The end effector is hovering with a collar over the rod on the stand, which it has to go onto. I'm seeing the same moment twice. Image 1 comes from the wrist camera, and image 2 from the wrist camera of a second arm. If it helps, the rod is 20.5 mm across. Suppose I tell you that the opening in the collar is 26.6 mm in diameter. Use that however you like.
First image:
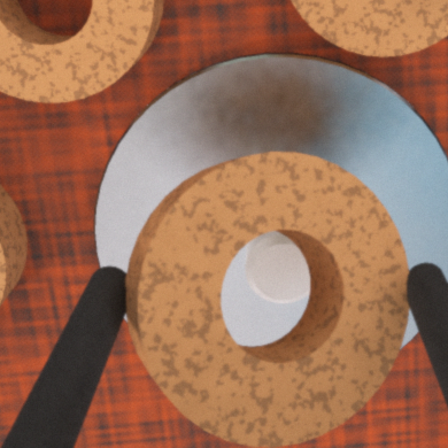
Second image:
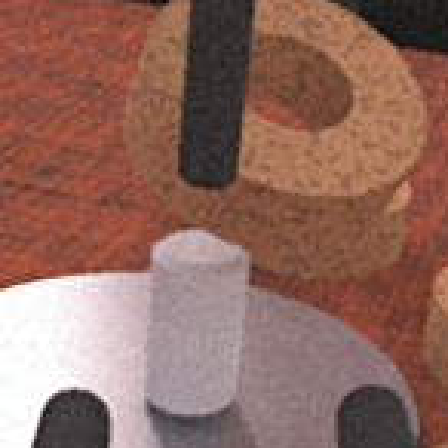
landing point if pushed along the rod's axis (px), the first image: (258, 243)

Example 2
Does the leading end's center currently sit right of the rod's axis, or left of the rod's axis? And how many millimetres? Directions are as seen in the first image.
6.7 mm left

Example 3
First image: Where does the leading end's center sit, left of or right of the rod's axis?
left
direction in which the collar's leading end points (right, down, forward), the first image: [-0.38, 0.10, 0.92]
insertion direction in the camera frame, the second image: [-0.11, 0.93, 0.35]
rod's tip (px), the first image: (283, 272)
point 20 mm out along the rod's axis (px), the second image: (210, 158)

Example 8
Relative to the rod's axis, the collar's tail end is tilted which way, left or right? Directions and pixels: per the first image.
right

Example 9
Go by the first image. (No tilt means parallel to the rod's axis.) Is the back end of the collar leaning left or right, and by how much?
Right, 18.9°
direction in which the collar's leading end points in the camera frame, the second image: [-0.32, 0.65, 0.69]
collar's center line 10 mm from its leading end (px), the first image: (270, 291)
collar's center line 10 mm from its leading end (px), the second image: (276, 111)

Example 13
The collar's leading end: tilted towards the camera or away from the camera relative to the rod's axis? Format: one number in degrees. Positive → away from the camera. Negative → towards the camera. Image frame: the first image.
22.1
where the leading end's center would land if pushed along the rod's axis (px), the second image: (250, 244)
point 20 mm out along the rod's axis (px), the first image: (285, 311)

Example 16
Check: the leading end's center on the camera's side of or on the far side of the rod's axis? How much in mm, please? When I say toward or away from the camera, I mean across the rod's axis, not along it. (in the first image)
8.5 mm to the camera's side
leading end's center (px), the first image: (256, 286)
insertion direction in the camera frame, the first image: [-0.06, -0.28, 0.96]
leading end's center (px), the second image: (261, 143)
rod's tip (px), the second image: (202, 246)
